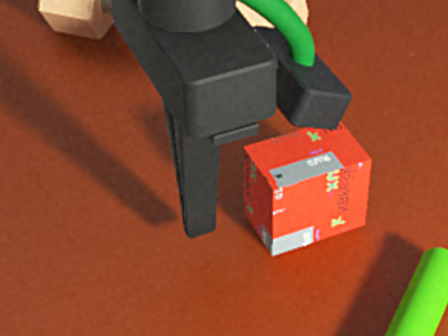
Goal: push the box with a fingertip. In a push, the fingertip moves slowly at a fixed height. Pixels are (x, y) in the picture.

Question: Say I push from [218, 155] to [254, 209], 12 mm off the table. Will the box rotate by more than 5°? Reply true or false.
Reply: true
